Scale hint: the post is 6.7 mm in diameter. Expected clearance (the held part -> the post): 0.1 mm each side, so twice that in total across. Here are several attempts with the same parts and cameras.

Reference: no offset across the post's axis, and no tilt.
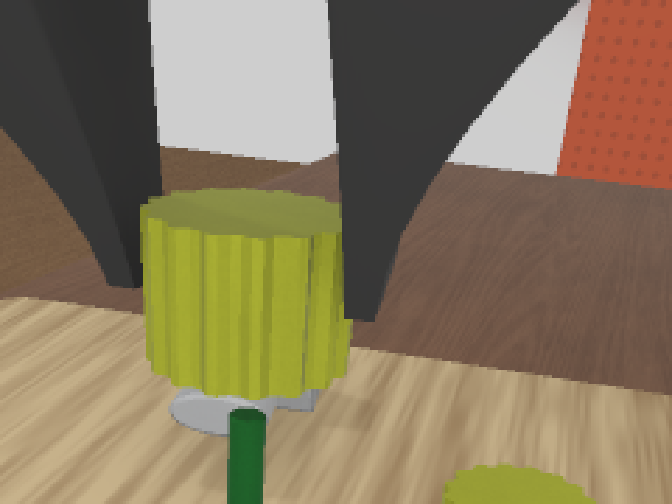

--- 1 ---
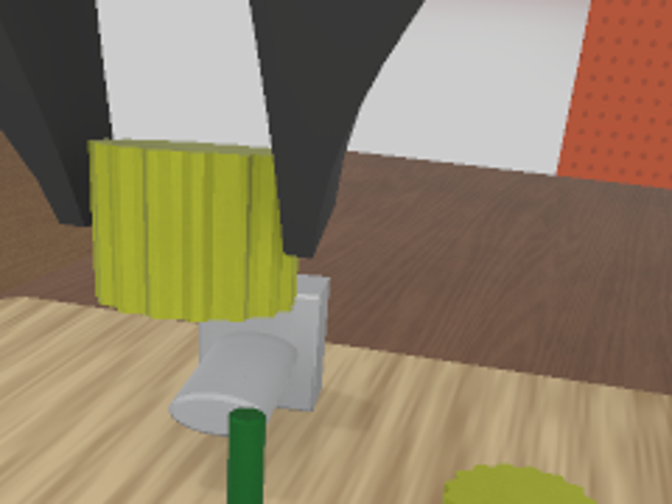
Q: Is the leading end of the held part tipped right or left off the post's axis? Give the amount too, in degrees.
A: 1 degree left
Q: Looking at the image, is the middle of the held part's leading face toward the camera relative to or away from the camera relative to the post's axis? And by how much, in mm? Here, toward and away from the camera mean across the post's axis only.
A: 8.8 mm away
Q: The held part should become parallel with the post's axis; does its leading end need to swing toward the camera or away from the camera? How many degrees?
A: 6 degrees away
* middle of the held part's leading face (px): x=197, y=299
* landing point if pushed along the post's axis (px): x=198, y=392

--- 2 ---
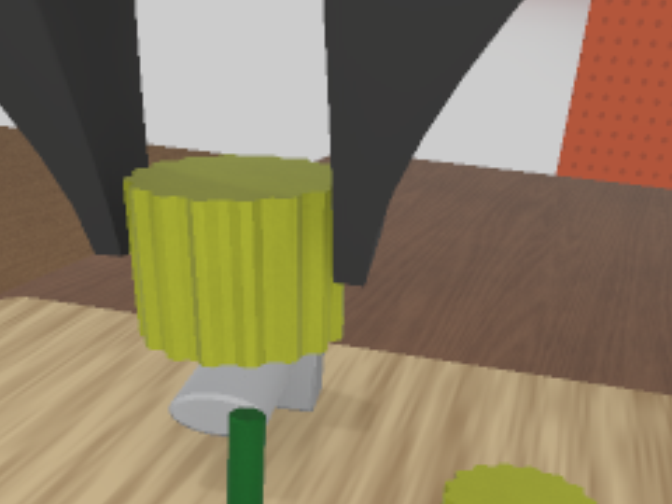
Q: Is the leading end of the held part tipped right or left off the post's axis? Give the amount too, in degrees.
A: 3 degrees right
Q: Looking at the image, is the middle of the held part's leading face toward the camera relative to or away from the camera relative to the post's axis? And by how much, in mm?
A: 1.4 mm away
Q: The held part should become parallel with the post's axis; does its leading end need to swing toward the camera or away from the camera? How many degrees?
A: 1 degree toward
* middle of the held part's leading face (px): x=242, y=328
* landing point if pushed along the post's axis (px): x=241, y=410

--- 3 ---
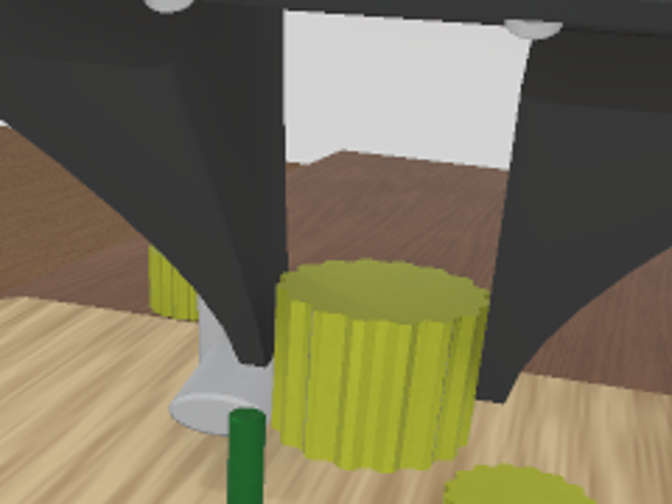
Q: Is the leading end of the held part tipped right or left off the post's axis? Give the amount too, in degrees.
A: 0 degrees
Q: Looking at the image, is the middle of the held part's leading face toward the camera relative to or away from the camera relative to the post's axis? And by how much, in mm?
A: 2.3 mm toward
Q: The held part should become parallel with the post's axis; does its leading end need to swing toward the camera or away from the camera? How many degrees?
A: 0 degrees
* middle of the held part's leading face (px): x=369, y=426
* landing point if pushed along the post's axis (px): x=369, y=427

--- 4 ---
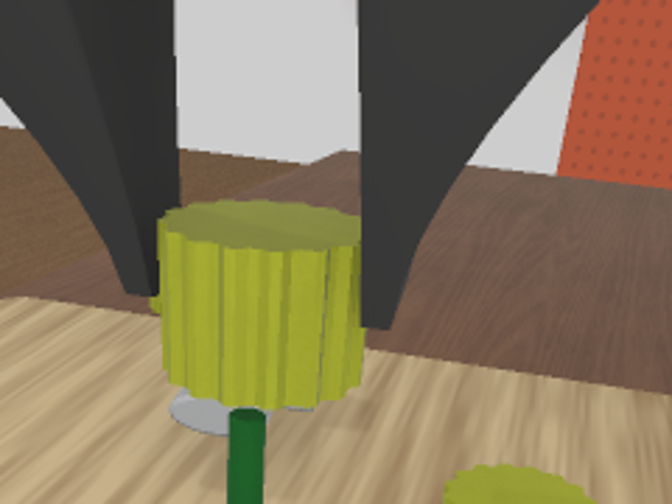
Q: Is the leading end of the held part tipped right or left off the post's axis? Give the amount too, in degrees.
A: 0 degrees
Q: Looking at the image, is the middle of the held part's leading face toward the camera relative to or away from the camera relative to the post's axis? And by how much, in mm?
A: 0.5 mm away
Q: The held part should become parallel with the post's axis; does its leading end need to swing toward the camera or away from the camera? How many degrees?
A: 0 degrees
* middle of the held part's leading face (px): x=263, y=369
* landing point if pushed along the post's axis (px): x=261, y=413

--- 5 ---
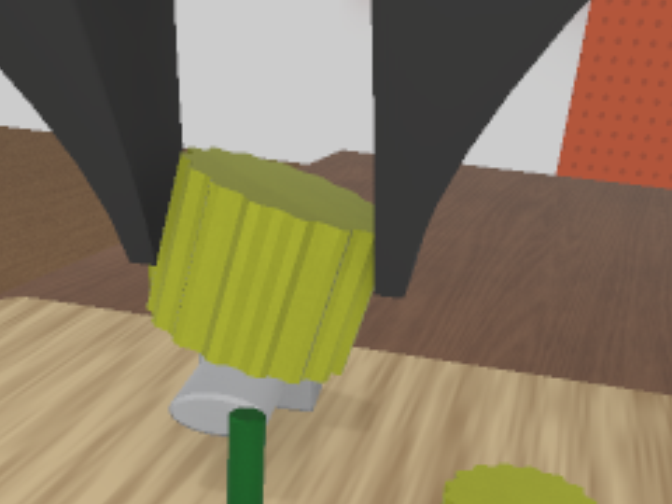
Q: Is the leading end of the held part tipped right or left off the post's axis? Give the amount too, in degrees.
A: 14 degrees left
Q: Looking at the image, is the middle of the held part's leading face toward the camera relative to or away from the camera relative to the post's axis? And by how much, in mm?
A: 0.1 mm away
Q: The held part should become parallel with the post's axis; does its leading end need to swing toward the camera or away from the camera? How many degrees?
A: 2 degrees toward
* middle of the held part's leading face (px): x=248, y=333
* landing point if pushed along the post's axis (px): x=246, y=413

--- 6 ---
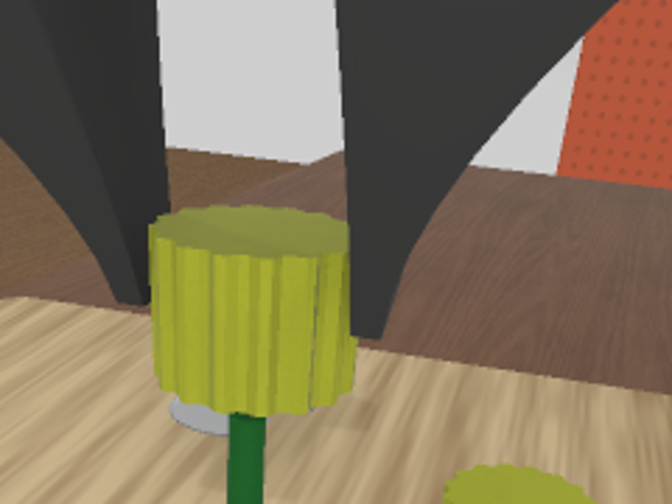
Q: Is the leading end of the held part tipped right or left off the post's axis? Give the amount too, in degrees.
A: 0 degrees
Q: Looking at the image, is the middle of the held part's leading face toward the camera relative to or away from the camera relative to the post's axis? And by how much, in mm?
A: 0.4 mm toward
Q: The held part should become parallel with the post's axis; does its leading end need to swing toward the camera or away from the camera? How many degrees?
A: 0 degrees
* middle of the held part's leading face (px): x=255, y=374
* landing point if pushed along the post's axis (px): x=254, y=414

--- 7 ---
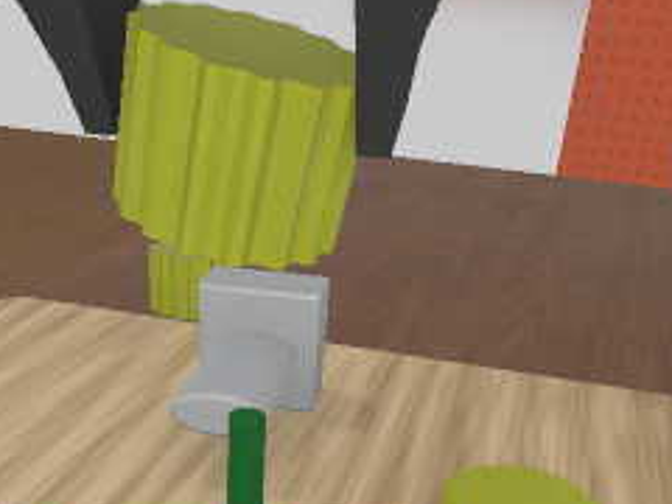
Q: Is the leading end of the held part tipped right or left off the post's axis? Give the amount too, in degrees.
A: 9 degrees left
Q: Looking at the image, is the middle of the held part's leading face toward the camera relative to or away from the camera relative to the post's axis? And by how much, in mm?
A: 1.8 mm toward
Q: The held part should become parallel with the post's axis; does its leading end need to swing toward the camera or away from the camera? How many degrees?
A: 9 degrees toward
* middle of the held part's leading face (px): x=227, y=216
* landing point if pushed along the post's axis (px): x=225, y=417
